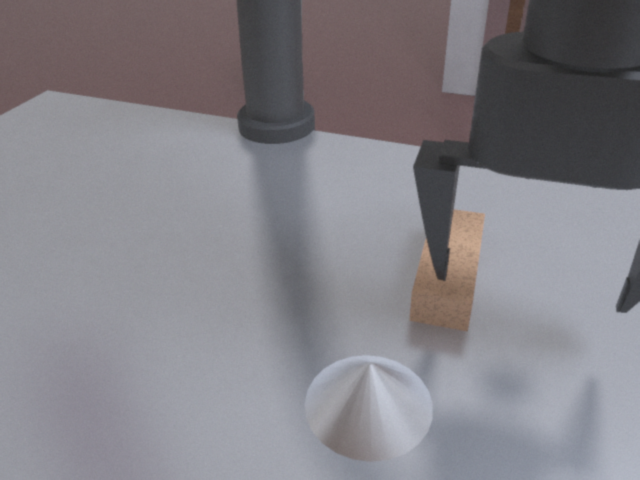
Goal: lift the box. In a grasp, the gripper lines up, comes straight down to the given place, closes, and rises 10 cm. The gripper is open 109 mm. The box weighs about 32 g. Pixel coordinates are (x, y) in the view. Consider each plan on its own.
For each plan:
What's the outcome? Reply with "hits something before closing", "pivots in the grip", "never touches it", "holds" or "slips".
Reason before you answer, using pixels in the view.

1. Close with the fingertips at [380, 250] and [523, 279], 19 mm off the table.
Way in: clear.
The fingers overlap it by 9 mm from their tips.
Width at the pads: 41 mm
Once gripped, the pads press on it head-on.
Weight: about 32 g
Center of mass: [449, 263], 8 mm horizontally from the middle of where it's gripped
The pads can hold that.
Answer: holds

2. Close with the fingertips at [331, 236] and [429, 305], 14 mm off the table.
Way in: a finger hits the box at [430, 294].
Answer: hits something before closing
